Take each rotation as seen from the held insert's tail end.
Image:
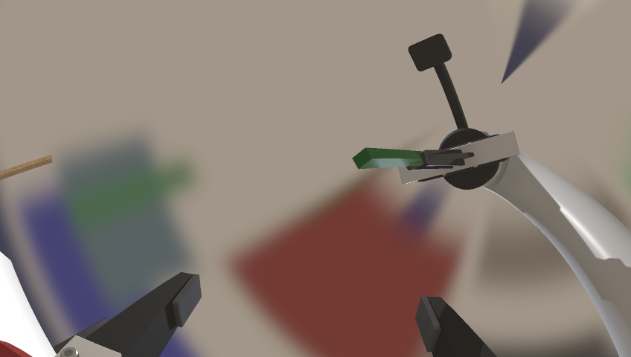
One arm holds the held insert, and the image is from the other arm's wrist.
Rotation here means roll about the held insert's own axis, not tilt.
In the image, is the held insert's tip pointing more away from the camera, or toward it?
toward

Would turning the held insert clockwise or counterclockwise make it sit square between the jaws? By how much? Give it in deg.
counterclockwise, 19°
